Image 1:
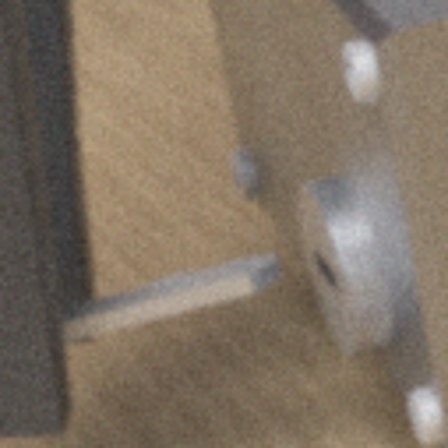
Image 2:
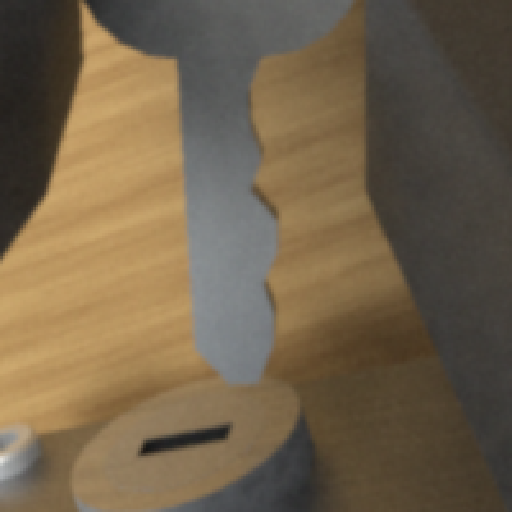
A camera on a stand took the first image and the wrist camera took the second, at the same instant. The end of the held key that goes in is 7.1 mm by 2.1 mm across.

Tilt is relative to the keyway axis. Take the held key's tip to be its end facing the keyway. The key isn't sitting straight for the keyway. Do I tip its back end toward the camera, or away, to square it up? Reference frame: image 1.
Toward

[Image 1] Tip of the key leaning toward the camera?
Yes

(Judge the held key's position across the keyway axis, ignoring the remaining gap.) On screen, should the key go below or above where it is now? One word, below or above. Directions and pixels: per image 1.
below

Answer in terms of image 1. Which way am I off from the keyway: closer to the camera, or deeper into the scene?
Deeper into the scene.

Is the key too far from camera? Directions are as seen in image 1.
Yes
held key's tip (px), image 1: (278, 266)
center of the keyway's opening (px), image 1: (326, 270)
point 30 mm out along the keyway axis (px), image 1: (48, 345)
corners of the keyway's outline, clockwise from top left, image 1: (314, 247), (334, 273), (338, 294), (318, 268)
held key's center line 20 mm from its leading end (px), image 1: (95, 314)
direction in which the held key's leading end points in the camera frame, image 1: [0.96, -0.26, 0.04]
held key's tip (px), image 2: (244, 378)
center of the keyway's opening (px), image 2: (185, 440)
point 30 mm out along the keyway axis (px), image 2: (60, 88)
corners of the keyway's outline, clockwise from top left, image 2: (144, 440), (233, 423), (227, 440), (136, 457)
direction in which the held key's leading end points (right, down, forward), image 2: [0.04, 0.98, 0.17]
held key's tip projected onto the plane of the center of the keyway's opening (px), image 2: (259, 420)
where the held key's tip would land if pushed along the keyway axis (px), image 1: (311, 257)
